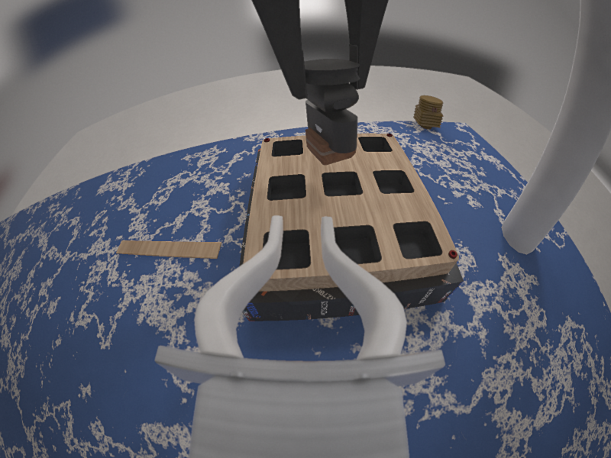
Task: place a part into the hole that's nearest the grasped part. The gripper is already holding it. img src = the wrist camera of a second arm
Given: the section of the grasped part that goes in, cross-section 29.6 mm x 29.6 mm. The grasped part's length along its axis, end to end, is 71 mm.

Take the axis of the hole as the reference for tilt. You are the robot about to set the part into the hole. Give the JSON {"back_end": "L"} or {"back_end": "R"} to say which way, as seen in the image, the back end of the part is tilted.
{"back_end": "L"}
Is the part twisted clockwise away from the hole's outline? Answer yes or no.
No
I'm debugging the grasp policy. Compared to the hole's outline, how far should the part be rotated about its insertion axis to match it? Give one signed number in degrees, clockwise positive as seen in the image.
21°
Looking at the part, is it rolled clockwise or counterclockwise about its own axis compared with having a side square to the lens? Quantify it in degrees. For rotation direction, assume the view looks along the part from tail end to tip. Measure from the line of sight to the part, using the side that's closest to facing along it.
counterclockwise, 28°
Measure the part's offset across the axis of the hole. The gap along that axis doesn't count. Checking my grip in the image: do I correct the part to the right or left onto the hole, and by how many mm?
Right, 9.7 mm
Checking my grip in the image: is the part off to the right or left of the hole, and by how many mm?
Left, 9.7 mm
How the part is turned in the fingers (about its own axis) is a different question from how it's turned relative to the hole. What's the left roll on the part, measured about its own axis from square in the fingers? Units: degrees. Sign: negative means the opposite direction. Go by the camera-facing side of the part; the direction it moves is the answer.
0
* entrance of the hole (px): (341, 183)
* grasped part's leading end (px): (330, 153)
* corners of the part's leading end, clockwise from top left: (309, 150), (337, 143), (353, 157), (323, 166)
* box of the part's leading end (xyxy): [309, 143, 353, 166]
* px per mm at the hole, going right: 1.2
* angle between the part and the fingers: 0°
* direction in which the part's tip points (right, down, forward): [0.08, 0.65, 0.75]
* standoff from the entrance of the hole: 30.5 mm
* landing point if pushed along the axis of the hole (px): (330, 183)
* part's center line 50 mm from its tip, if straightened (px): (331, 93)
